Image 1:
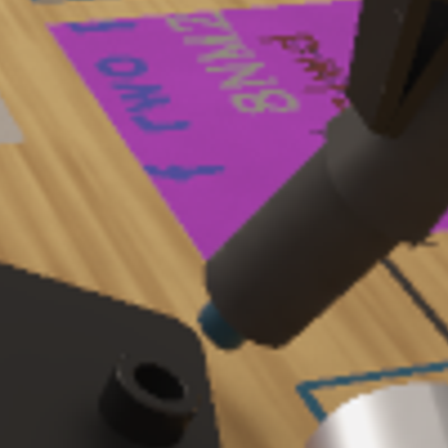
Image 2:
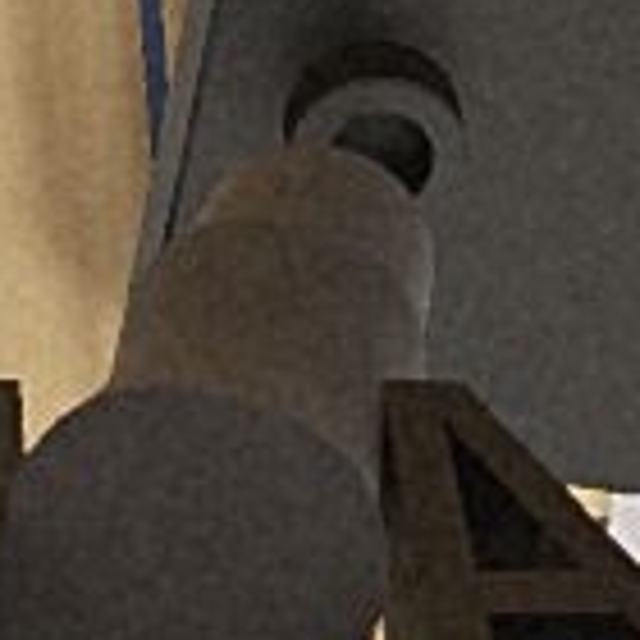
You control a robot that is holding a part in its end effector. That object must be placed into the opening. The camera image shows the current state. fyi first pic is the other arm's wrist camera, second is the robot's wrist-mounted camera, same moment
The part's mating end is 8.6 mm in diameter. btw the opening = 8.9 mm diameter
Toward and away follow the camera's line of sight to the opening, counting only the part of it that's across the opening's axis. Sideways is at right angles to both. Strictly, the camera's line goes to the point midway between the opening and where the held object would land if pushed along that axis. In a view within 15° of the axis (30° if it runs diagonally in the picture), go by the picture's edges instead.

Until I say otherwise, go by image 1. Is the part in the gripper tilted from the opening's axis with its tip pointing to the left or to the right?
left

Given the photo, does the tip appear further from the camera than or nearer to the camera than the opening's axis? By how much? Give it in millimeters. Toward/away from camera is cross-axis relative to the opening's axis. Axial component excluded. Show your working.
Image 1: tip at (218, 330), opening at (159, 381)
Image 2: tip at (323, 233), opening at (378, 163)
Let g be the gap along the axis, d the offset away from image 1's camera, and s the offset to the right in image 1
s ≈ 4.2 mm
In image 1 it looks 11.4 mm out along the axis: 0.85 g + 0.52 d - 0.01 s = 11.4
In image 2 it looks -5.0 mm across the axis (right is positive): -0.69 d - 0.72 s = -5.0
Solving: g = 11.7 mm, d = 2.9 mm
Answer: further, 2.9 mm

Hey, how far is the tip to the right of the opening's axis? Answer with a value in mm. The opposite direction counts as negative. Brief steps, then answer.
Tip at (218, 330), opening at (159, 381)
Gap along the axis ≈ 11.6 mm
Pushed straight in, it lands at (187, 386)
Its miss has a component of 26.2 px to the right
Scale that way ≈ 6.22 px/mm
Offset = 26.2 / 6.22 = 4.2 mm
Answer: 4.2

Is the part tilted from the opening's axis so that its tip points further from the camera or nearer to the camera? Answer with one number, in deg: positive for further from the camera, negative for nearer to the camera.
5
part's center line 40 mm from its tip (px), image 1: (398, 159)
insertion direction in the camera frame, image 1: [-0.35, 0.69, 0.63]
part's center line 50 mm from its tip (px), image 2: (223, 497)
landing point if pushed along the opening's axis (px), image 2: (316, 164)
